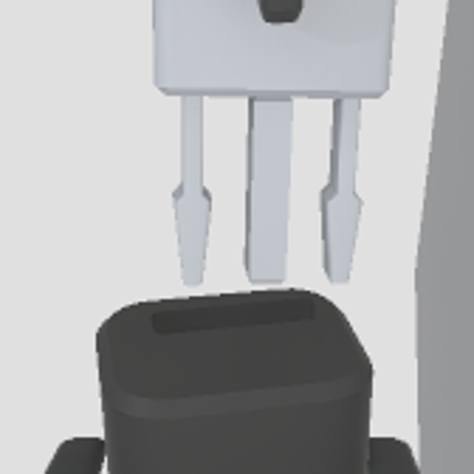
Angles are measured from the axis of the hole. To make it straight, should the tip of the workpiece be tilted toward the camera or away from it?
The tip should be tilted 6° away from the camera.
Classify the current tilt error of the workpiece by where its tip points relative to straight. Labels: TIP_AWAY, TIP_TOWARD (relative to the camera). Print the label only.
TIP_TOWARD
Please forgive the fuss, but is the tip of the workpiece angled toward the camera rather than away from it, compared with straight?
Yes
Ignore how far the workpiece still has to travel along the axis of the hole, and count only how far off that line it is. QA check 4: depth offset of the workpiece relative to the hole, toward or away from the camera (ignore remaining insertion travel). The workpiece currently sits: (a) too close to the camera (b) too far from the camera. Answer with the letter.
a
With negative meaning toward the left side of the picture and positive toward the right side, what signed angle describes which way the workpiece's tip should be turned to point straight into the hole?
+2°
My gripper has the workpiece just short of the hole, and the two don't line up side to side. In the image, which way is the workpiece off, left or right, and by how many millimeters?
Right, 4 mm
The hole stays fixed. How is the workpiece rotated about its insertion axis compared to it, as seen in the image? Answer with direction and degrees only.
clockwise 5 degrees
